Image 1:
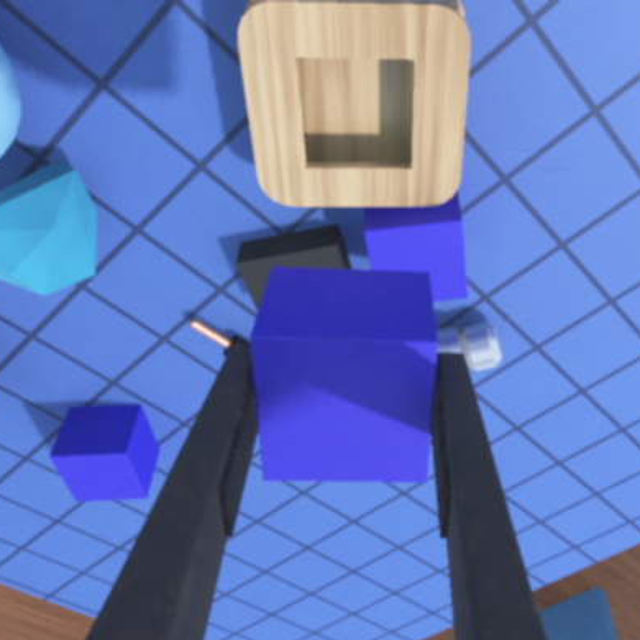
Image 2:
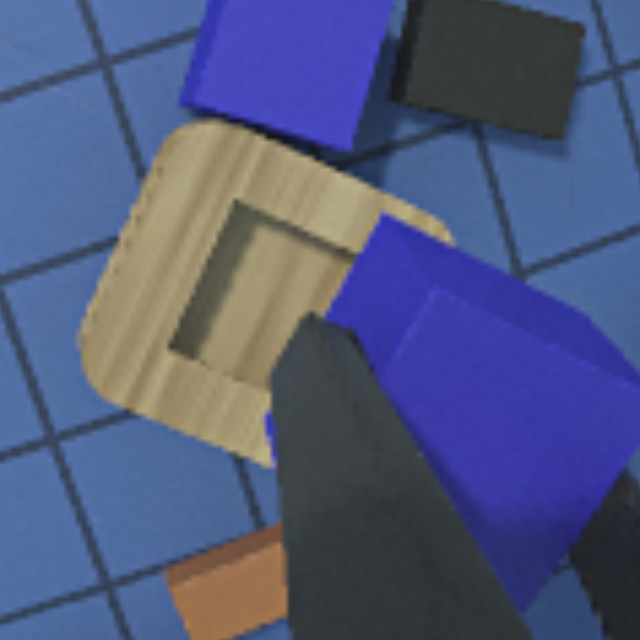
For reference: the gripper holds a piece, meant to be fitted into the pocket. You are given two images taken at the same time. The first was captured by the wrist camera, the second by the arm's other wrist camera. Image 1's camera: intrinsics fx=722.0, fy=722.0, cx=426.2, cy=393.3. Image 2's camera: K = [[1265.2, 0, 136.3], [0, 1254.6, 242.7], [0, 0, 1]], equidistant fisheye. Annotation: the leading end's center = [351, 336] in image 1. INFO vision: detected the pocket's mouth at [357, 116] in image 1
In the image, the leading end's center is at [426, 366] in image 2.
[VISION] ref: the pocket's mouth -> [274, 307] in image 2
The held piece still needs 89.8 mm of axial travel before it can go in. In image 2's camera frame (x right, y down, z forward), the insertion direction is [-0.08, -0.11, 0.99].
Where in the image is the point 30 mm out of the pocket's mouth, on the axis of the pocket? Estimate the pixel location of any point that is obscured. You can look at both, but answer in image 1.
[355, 166]
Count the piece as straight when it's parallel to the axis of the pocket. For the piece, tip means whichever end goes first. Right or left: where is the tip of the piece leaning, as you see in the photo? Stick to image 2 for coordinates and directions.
right
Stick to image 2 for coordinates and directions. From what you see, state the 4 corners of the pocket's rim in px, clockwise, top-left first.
[234, 198], [381, 264], [313, 411], [165, 349]
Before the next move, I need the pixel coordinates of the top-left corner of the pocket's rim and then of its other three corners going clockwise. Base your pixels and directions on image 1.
[295, 57], [414, 59], [412, 168], [305, 167]
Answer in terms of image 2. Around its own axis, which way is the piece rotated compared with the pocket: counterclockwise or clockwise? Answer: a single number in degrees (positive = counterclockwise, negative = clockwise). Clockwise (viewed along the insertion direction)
-2
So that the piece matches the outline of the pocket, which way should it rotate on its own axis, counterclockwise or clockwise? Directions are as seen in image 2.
counterclockwise
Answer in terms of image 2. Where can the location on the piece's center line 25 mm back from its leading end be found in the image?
[473, 452]
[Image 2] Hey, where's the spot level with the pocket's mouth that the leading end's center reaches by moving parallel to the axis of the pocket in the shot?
[289, 273]
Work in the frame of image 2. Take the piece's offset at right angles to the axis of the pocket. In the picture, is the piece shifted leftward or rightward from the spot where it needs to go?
It's shifted rightward.
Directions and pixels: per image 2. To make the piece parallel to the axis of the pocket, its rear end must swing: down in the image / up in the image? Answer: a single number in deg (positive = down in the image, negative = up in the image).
-11
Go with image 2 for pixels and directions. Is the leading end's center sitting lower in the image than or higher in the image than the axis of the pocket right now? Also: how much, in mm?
higher, 6.7 mm
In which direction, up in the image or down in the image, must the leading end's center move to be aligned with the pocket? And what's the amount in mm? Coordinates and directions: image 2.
down, 6.7 mm
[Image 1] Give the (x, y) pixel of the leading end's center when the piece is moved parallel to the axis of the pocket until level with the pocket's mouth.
[358, 140]
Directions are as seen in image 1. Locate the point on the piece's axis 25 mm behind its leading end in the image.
[346, 403]
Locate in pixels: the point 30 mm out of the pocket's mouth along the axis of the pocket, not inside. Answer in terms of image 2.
[306, 334]
